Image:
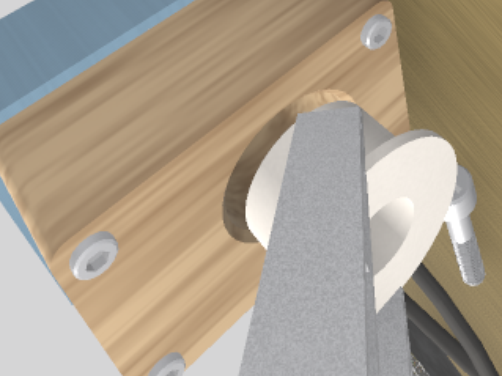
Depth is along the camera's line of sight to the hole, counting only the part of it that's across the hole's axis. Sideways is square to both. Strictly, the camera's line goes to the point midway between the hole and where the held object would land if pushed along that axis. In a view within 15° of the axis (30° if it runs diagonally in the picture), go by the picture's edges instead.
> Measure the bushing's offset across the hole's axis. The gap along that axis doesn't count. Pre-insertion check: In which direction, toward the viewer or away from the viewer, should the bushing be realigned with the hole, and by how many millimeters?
Away from the viewer, 5.9 mm
